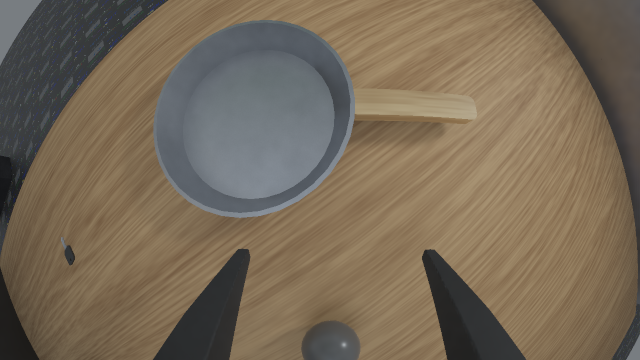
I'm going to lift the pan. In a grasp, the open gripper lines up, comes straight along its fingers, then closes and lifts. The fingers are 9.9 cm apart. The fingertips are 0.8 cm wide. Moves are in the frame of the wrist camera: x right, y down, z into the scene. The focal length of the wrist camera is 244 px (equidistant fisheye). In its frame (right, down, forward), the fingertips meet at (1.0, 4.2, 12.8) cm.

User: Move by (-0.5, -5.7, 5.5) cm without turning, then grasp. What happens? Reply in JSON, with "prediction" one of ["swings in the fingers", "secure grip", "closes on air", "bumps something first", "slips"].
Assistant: {"prediction": "swings in the fingers"}

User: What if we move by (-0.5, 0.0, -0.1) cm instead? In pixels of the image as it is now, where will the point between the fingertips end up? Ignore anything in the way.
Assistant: (329, 257)
